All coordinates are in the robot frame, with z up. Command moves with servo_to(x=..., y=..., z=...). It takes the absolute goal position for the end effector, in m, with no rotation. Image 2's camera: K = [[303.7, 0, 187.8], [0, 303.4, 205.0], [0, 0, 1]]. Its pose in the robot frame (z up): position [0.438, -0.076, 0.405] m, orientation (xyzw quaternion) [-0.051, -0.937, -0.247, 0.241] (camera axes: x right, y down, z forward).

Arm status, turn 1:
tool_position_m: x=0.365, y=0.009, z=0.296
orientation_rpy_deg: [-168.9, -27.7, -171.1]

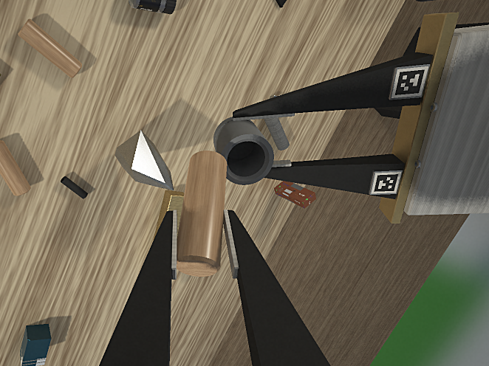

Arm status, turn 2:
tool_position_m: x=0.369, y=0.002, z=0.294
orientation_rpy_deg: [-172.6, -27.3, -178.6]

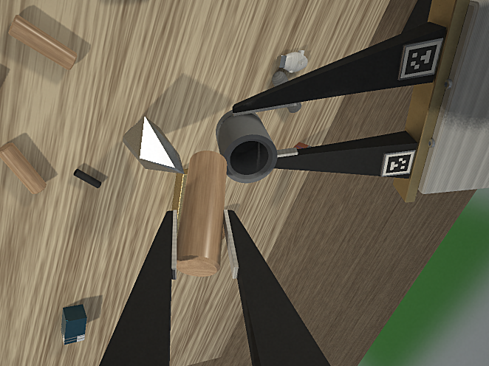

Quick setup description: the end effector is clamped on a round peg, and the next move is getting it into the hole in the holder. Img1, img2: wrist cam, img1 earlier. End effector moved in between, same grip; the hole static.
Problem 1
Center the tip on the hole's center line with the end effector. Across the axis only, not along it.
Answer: servo_to(x=0.347, y=0.002, z=0.305)

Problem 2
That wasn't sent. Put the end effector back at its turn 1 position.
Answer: servo_to(x=0.365, y=0.009, z=0.296)
